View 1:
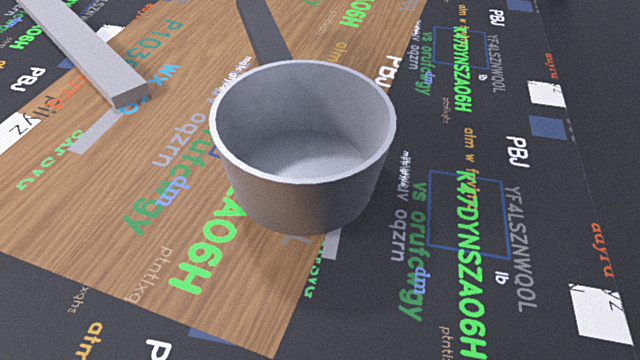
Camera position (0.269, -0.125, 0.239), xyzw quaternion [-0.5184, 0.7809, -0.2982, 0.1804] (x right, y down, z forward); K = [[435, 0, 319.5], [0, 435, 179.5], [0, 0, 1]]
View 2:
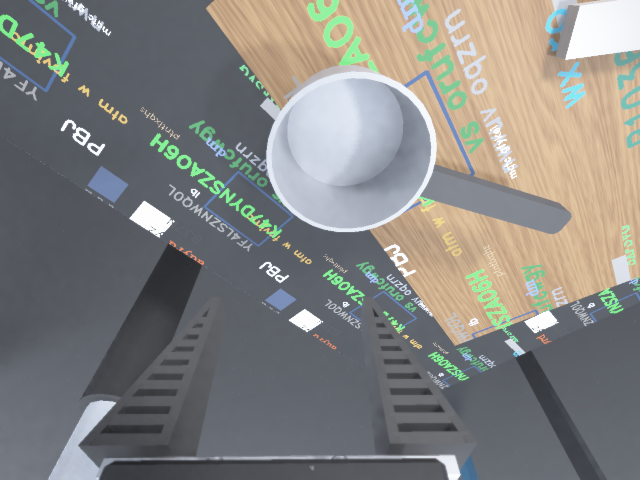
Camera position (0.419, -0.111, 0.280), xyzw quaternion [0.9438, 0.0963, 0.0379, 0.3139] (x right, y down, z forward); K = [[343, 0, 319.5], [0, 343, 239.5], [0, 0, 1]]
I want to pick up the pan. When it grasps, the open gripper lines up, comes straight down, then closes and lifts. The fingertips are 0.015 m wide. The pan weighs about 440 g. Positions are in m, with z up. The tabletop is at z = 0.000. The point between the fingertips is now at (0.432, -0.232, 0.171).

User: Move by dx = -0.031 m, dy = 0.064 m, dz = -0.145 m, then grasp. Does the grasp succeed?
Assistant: No

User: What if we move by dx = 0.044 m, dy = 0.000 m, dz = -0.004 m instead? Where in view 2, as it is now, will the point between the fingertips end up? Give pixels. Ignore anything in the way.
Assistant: (381, 313)

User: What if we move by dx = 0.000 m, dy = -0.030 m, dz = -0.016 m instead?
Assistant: (285, 322)
